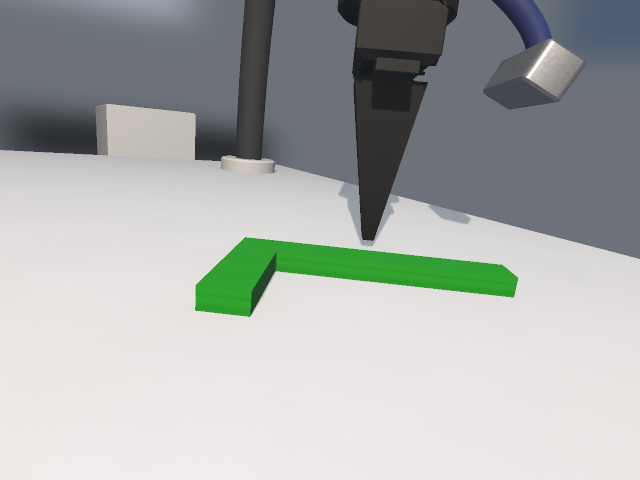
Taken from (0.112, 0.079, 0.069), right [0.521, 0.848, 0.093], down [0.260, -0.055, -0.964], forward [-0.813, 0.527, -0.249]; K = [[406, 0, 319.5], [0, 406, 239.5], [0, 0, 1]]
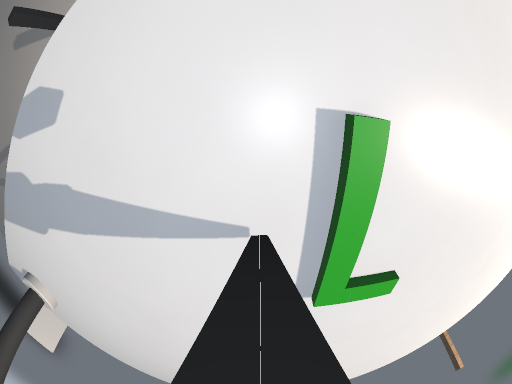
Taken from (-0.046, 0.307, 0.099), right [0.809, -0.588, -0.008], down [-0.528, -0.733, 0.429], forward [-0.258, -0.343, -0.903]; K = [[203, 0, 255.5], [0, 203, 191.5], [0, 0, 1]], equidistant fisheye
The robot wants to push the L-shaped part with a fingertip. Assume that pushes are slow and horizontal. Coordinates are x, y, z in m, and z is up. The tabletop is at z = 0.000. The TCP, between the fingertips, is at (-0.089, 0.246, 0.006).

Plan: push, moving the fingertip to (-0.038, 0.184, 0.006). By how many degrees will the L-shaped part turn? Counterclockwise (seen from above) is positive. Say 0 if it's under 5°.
0

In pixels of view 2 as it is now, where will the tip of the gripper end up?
(368, 256)
